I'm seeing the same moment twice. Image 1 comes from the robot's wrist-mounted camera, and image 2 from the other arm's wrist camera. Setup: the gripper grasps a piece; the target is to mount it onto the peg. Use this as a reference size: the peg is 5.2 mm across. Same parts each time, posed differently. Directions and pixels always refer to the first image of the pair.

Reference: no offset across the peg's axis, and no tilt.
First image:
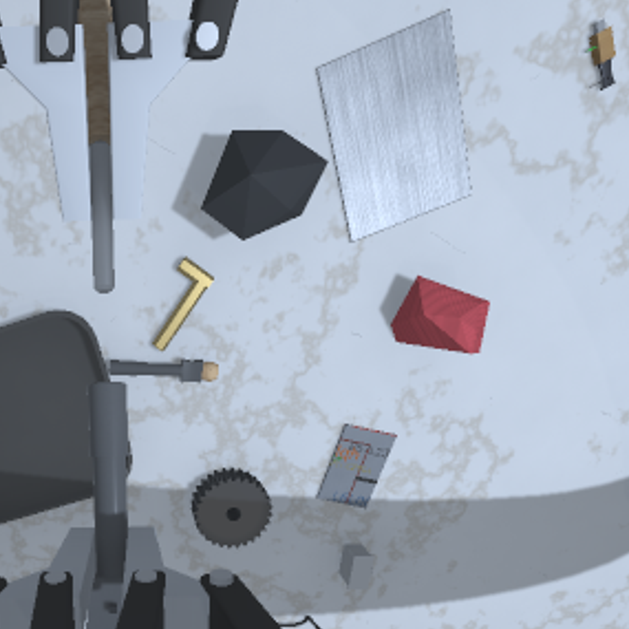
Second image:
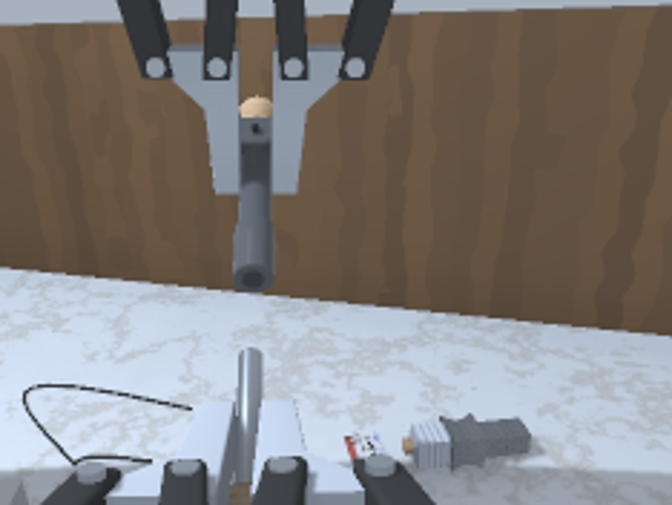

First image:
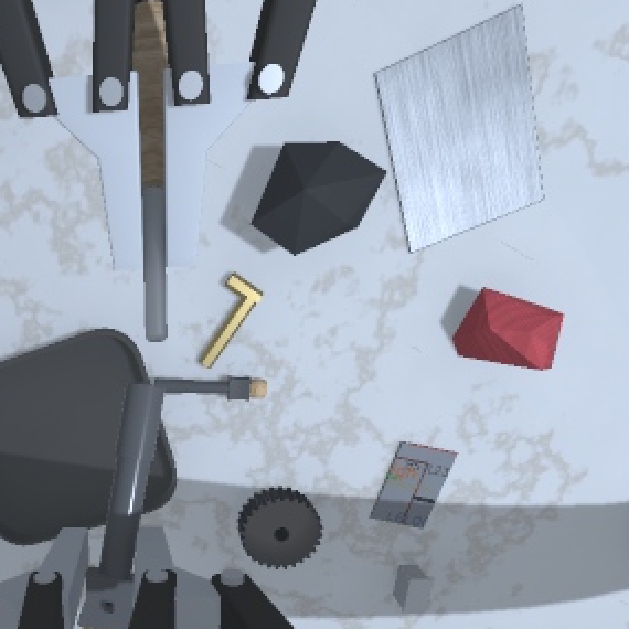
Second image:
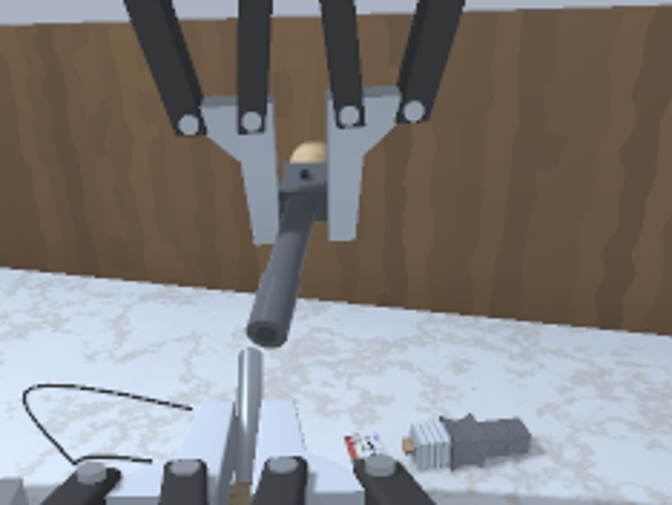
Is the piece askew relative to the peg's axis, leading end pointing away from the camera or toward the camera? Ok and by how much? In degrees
Toward, 1 degree
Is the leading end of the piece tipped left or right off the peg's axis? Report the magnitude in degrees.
Right, 11 degrees
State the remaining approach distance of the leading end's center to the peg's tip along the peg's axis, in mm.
10 mm

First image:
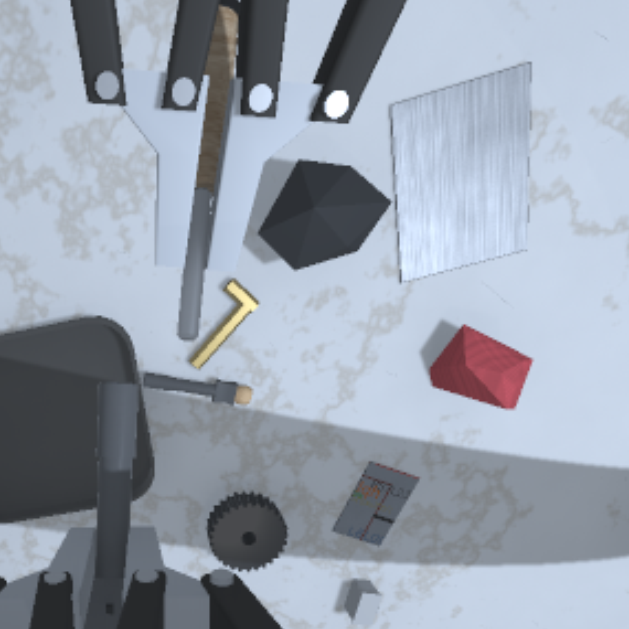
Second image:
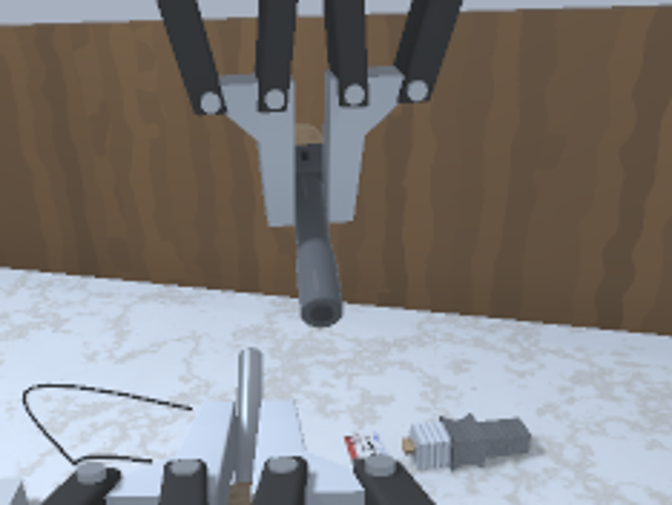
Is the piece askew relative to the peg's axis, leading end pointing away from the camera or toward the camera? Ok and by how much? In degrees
Toward, 1 degree
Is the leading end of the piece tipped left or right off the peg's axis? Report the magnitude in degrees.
Left, 2 degrees
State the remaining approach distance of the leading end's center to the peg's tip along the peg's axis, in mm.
12 mm
